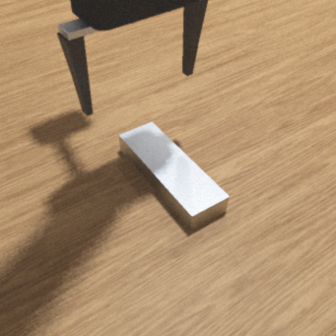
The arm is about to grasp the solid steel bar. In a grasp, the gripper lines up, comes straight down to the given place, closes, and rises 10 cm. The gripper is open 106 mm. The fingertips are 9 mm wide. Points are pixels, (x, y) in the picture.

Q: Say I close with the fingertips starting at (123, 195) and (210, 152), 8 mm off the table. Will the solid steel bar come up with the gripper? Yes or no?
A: Yes
